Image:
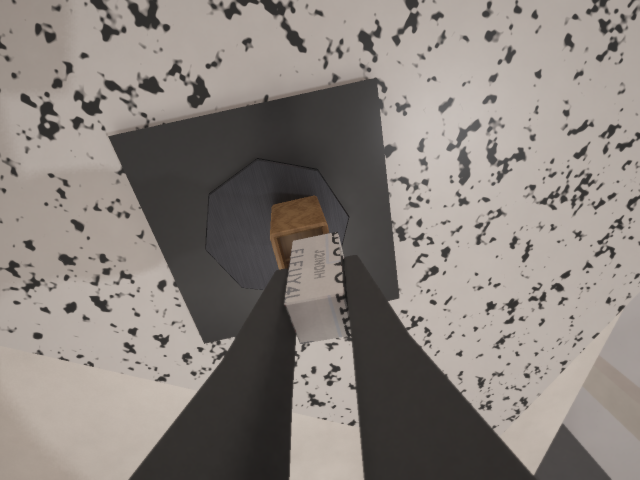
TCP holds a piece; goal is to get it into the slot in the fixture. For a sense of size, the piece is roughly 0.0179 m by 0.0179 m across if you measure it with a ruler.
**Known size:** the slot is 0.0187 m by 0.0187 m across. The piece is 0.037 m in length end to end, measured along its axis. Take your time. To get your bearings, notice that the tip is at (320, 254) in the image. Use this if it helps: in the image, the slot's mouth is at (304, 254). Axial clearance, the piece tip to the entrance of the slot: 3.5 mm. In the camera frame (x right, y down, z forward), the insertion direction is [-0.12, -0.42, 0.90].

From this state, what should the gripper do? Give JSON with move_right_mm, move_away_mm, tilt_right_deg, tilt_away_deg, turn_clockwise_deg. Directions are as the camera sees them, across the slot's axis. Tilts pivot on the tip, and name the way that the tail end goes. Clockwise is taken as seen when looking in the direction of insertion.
{"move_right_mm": -6.4, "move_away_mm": 0.0, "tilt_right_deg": 8, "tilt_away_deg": -6, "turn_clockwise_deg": 3}

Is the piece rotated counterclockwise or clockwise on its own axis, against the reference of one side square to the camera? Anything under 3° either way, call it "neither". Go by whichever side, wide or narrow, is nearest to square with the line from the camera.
counterclockwise

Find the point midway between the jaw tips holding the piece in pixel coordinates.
(320, 276)

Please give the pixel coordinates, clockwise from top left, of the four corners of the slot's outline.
(276, 238), (322, 228), (330, 268), (287, 278)

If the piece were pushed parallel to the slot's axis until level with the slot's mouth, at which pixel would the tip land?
(319, 250)

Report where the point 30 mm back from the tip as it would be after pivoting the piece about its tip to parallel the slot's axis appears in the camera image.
(331, 295)

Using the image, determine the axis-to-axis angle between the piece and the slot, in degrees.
9°
